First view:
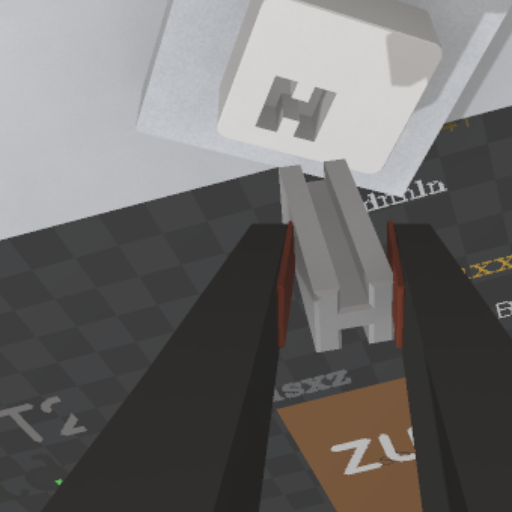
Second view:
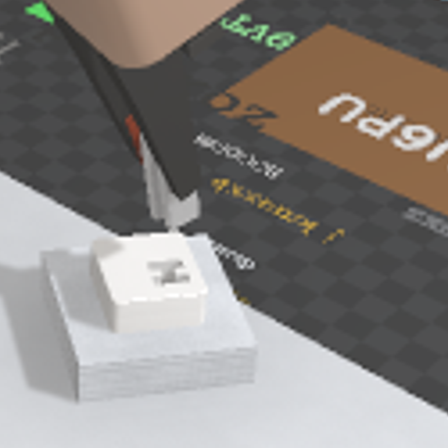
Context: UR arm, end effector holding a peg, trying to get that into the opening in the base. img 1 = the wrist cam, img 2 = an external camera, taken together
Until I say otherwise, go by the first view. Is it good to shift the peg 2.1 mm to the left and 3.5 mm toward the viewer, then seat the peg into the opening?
No. Swing the peg's rear end 7.2 degrees to the left and 6.6 degrees away from the viewer, pivoting on its tip. Turn it 22.0 degrees clockwise, as seen from its rear end. Then make that move, and guide it straight in.

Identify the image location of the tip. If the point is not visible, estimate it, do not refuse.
(312, 189)

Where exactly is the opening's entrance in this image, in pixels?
(295, 109)

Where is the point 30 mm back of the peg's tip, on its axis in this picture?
(345, 286)

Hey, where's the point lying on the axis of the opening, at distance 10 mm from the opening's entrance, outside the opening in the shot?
(297, 137)

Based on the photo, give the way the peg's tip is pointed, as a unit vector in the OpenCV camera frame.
[-0.21, -0.52, 0.83]

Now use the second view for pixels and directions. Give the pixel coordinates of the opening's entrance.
(168, 271)

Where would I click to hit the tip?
(175, 217)

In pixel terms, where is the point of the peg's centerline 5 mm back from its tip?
(174, 206)

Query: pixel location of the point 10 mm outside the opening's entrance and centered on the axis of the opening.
(169, 250)

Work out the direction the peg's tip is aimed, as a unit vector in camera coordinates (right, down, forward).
[0.15, 0.85, 0.51]

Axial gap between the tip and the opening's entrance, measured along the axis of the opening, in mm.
22.8 mm

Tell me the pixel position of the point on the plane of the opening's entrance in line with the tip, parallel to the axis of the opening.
(171, 266)

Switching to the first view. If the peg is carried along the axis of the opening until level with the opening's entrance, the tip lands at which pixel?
(306, 121)
